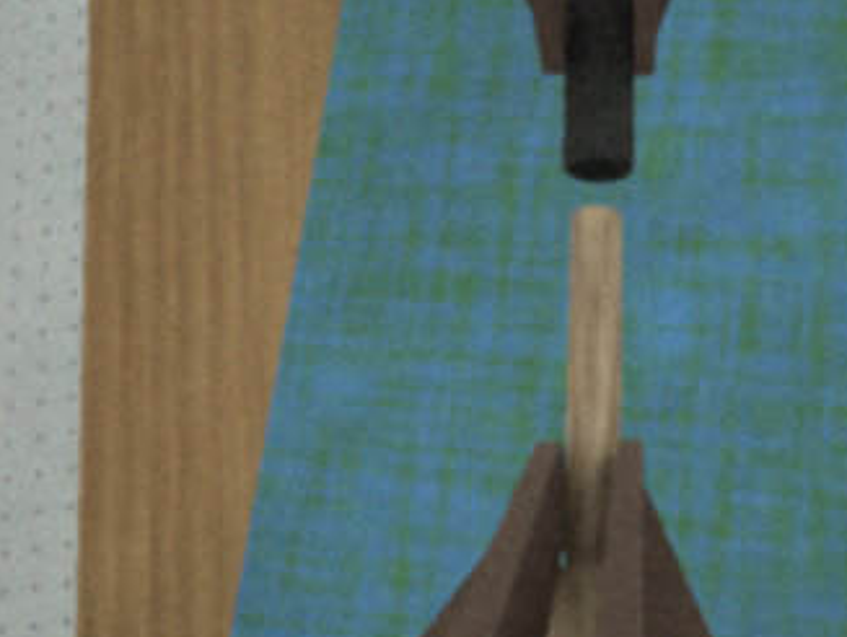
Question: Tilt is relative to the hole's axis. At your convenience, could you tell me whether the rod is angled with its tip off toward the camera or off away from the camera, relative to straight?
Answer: Away
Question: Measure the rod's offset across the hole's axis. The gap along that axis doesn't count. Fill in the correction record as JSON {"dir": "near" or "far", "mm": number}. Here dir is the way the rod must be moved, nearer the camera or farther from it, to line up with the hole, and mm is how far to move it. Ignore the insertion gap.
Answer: {"dir": "near", "mm": 5}
